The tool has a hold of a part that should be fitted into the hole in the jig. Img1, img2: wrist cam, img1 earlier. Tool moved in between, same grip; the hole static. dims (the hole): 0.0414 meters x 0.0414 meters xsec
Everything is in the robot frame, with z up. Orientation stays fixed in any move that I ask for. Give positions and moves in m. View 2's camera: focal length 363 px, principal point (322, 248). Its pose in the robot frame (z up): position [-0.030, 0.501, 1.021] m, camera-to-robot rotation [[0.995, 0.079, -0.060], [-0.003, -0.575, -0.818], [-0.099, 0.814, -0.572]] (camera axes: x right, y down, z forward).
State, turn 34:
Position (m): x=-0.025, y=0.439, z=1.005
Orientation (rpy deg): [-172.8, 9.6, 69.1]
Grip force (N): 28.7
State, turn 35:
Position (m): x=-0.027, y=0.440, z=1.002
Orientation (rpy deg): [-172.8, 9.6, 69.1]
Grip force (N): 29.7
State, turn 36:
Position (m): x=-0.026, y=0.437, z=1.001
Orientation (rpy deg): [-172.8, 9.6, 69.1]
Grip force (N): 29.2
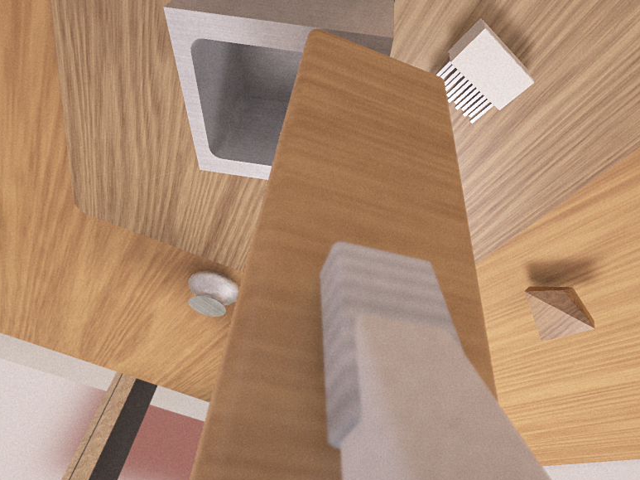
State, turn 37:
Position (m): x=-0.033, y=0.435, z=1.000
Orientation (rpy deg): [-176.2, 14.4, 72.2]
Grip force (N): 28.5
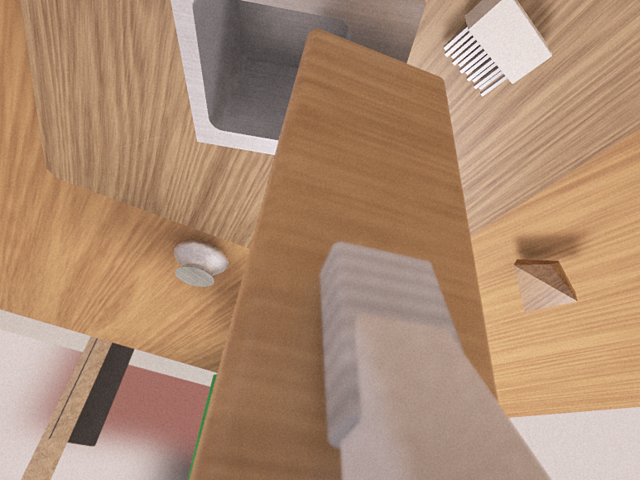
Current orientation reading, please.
[-176.2, 14.4, 72.2]
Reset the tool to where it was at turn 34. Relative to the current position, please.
x=0.008, y=0.004, z=0.005
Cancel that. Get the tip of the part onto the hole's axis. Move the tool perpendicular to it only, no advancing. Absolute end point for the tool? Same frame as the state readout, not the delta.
x=-0.058, y=0.439, z=1.000
